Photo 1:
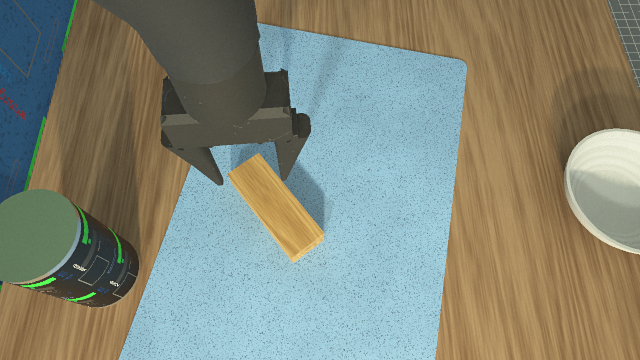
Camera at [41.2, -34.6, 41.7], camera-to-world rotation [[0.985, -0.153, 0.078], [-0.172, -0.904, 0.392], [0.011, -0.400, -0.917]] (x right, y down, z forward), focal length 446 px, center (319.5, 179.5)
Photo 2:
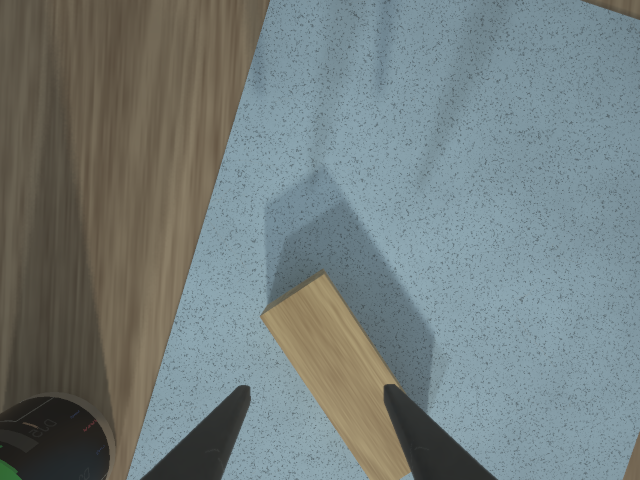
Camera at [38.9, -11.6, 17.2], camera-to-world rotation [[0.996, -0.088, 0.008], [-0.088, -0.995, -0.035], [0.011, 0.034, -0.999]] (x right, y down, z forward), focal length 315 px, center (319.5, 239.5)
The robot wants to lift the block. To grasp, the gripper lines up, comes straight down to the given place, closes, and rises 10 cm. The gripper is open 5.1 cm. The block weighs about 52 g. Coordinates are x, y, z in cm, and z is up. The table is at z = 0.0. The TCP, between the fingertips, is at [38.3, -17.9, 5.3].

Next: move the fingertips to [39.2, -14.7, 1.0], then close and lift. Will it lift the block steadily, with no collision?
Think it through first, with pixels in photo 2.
Open fingertips: [278, 287] and [376, 287]
Their height above the table: 1.0 cm
Way in: clear.
The fingers overlap it by 1.2 cm from their tips.
They meet a corner or a slope.
That's too steep for friction to hold.
Answer: No
